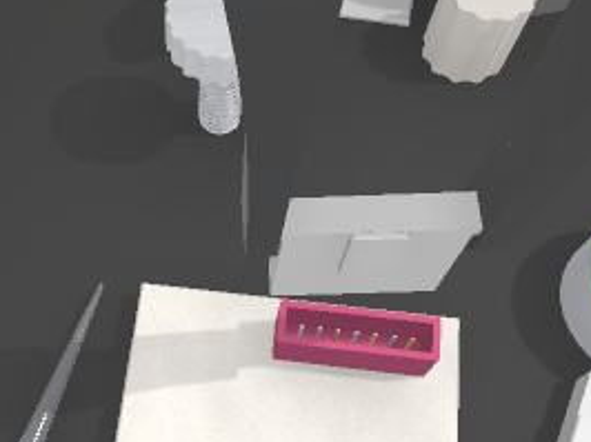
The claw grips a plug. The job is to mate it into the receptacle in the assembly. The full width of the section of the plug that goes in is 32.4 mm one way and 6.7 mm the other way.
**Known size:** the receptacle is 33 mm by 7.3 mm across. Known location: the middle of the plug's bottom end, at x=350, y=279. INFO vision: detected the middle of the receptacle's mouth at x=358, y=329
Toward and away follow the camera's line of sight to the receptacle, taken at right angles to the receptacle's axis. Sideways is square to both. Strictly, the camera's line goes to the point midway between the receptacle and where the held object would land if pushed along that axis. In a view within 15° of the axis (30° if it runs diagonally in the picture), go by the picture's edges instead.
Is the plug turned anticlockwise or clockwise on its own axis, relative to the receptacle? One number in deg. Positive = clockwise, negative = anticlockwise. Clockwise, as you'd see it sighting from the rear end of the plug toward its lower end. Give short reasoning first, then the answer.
Across its lower end, its midline runs from x=269, y=281 to x=431, y=276
Matched to the receptacle, that would run from x=269, y=270 to x=432, y=287
So it's rolled about 9° anticlockwise
So: -9
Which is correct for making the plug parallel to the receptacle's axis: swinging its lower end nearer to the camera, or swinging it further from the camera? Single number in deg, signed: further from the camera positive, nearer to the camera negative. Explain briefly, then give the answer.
If it were straight, the plug would be seen about 29° from end-on
It's seen about 29° from end-on
Its rear end leans 29 - 29 = 0°
So: 0
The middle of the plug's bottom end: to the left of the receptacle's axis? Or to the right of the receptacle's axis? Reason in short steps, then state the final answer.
Lower end at x=350, y=279, receptacle at x=358, y=329
Gap along the axis ≈ 21.2 mm
Pushed straight in, it lands at x=331, y=321
Its miss has a component of 28.1 px to the left
Scale that way ≈ 4.47 px/mm
Offset = 28.1 / 4.47 = 6.3 mm
So: left
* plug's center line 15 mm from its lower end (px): x=366, y=241
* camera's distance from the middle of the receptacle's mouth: 17.7 cm
